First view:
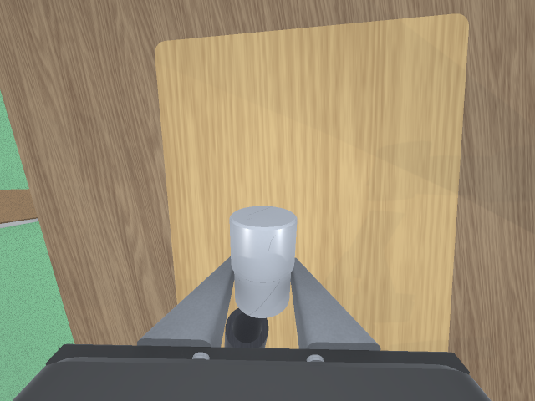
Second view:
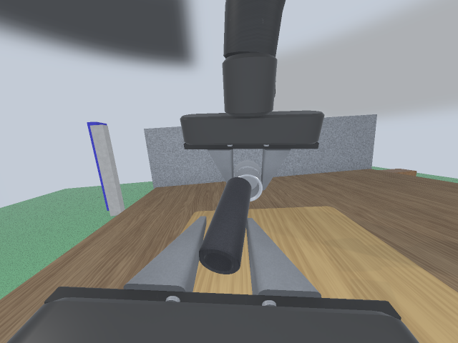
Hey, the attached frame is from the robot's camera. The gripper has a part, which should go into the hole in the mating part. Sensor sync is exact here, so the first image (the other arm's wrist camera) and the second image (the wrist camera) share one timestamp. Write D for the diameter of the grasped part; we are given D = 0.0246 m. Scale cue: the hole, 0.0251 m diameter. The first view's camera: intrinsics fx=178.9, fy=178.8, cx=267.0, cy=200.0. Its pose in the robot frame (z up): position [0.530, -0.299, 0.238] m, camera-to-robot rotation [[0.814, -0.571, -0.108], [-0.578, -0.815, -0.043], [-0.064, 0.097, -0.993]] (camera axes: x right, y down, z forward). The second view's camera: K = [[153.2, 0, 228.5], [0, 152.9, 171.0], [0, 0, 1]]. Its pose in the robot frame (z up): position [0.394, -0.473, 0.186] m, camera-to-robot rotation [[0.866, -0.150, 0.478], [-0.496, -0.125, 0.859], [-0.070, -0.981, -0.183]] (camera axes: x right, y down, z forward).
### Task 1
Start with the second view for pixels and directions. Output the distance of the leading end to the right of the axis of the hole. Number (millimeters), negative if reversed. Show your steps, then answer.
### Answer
Leading end at (238, 188), hole at (247, 188)
Gap along the axis ≈ 14.7 mm
Pushed straight in, it lands at (239, 181)
Its miss has a component of 8.3 px to the left
Scale that way ≈ 0.97 px/mm
Offset = 8.3 / 0.97 = 8.6 mm
So: -8.6
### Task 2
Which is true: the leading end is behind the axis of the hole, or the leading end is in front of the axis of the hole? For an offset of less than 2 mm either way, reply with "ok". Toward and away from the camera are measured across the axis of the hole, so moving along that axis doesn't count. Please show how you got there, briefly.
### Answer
The second view: leading end at (238, 188), hole at (247, 188)
The first view: leading end at (247, 326), hole at (262, 294)
Let g be the gap along the axis, d the offset away from the second view's camera, and s the offset to the right in the second view
s ≈ -8.5 mm
In the second view it looks -0.3 mm out along the axis: 0.44 g + 0.9 d + 0.05 s = -0.3
In the first view it looks 15.8 mm out along the axis: 0.74 g - 0.67 d - 0.02 s = 15.8
Solving: g = 14.7 mm, d = -7.1 mm
So: In front
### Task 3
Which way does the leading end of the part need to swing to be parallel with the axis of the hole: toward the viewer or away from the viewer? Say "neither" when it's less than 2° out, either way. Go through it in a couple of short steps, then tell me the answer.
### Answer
If it were straight, the part would be seen about 26° from end-on
It's seen about 37° from end-on
Its tail end leans 37 - 26 = 11° away from the viewer, so its leading end points toward the viewer
So: Away
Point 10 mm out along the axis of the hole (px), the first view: (262, 308)
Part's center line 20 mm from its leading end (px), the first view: (244, 346)
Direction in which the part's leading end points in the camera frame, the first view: [0.12, -0.90, -0.41]
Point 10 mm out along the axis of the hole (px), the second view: (247, 193)
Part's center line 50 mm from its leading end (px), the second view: (226, 231)
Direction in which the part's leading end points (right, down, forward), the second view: [0.21, -0.49, 0.84]
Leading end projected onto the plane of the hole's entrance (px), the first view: (247, 305)
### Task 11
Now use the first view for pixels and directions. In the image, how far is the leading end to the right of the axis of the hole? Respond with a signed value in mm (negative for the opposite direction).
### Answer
-8.7
